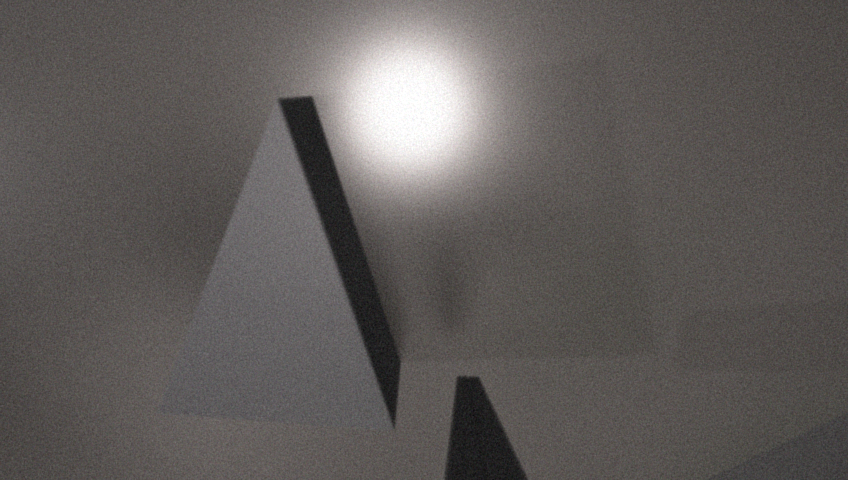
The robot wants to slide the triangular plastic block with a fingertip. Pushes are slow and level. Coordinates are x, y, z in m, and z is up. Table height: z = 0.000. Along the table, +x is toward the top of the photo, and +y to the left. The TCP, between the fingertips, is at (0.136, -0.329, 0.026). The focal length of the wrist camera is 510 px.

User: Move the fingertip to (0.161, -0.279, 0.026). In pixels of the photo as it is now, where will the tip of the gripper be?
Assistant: (240, 303)

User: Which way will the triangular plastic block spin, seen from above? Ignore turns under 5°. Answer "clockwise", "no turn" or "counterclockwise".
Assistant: clockwise
